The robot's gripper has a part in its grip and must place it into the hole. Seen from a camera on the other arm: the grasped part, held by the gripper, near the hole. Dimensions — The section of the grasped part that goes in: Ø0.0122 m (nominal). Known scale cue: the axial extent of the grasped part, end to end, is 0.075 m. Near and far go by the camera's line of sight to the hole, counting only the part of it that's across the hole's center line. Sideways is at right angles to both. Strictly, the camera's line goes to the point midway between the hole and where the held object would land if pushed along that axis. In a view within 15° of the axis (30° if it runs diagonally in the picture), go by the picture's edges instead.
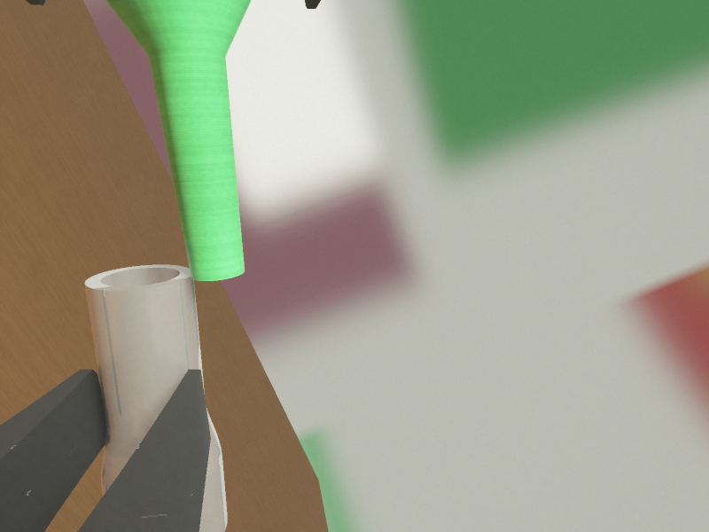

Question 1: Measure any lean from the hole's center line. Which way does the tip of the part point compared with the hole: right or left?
Right

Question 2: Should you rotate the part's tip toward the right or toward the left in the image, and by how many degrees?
Toward the left, 3°
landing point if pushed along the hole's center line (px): [218, 275]
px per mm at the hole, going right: 5.8

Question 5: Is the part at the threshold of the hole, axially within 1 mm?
yes
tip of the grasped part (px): [218, 273]
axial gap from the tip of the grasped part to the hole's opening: 0.4 mm
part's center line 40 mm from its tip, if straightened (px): [200, 44]
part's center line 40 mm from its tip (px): [186, 44]
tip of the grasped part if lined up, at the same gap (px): [140, 274]
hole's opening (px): [141, 276]
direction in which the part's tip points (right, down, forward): [0.05, 0.96, 0.26]

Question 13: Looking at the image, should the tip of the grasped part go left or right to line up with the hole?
left

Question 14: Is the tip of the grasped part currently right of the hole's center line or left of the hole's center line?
right
